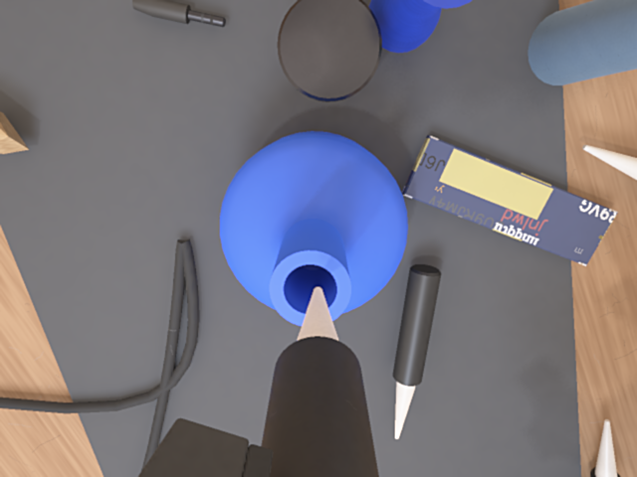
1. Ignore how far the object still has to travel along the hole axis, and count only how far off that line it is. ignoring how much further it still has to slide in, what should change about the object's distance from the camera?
make it farther
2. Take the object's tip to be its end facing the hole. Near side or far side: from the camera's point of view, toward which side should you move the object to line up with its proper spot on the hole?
Far side
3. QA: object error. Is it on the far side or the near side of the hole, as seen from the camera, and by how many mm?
Near side, 2.7 mm
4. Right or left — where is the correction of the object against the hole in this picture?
Left
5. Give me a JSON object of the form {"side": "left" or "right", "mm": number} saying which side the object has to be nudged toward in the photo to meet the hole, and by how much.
{"side": "left", "mm": 1.8}
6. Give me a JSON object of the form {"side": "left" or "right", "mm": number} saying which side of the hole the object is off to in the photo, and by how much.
{"side": "right", "mm": 1.8}
